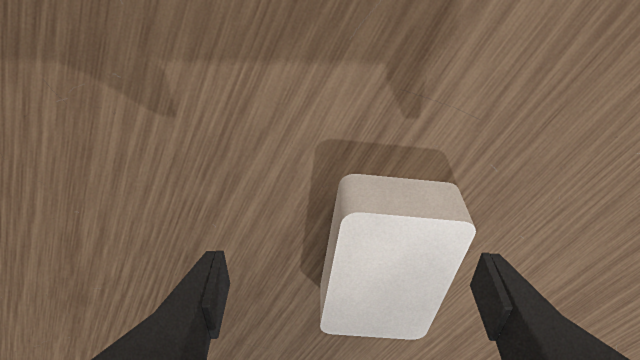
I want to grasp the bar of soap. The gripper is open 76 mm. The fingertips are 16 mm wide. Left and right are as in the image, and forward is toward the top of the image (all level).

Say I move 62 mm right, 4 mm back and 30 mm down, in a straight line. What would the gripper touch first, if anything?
The bar of soap

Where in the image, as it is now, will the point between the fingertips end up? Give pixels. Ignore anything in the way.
[514, 211]

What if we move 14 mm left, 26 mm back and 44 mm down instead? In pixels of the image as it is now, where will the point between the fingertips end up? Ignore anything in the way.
[310, 227]

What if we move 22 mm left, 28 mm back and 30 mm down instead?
[290, 255]
